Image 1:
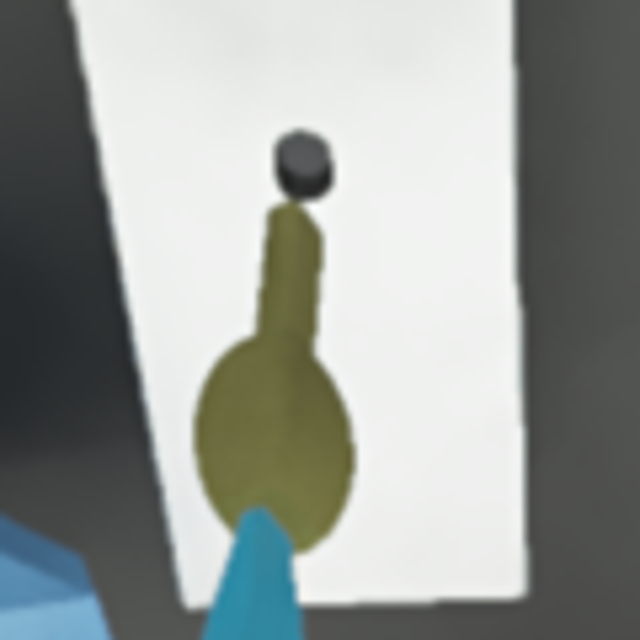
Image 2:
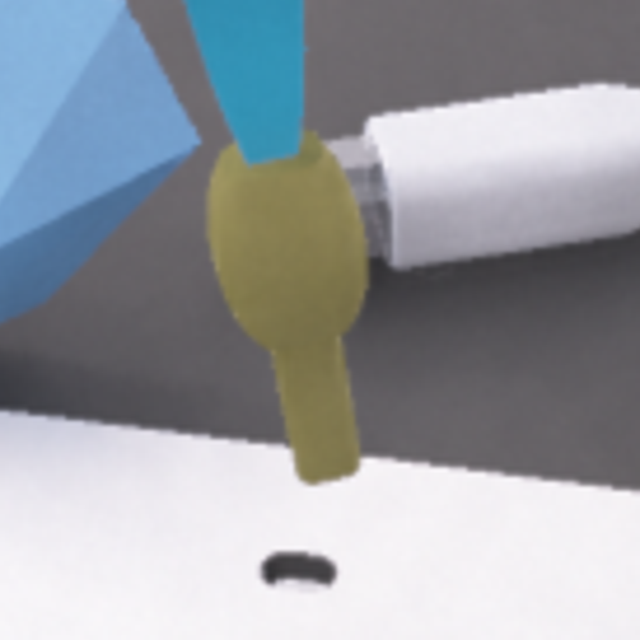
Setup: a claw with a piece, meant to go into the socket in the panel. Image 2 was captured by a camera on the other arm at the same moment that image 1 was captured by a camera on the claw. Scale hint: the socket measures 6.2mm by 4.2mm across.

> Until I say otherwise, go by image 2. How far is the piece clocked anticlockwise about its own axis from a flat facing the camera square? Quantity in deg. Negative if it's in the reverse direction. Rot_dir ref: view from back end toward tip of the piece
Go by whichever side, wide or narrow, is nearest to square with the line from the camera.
4

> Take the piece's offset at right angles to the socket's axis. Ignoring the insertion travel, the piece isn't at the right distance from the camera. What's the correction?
Move it farther from the camera.

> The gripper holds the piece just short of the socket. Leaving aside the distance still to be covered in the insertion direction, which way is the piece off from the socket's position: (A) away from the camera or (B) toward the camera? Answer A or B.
B

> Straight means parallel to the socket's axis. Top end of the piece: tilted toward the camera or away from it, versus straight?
Away

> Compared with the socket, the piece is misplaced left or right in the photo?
Right

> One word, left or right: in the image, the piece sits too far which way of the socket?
right

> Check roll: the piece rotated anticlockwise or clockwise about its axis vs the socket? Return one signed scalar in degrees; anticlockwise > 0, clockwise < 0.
24

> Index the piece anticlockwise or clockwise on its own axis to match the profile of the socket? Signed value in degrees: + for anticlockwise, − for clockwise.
-24
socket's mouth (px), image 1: (303, 166)
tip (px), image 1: (296, 226)
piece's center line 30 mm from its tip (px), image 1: (265, 552)
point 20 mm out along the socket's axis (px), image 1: (294, 334)
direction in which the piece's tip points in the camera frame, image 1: [-0.01, -0.81, 0.58]
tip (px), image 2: (329, 469)
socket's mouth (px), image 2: (298, 571)
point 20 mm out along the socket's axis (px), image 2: (283, 382)
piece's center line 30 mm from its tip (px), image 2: (266, 126)
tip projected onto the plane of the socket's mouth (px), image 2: (335, 577)
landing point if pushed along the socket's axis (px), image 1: (301, 130)
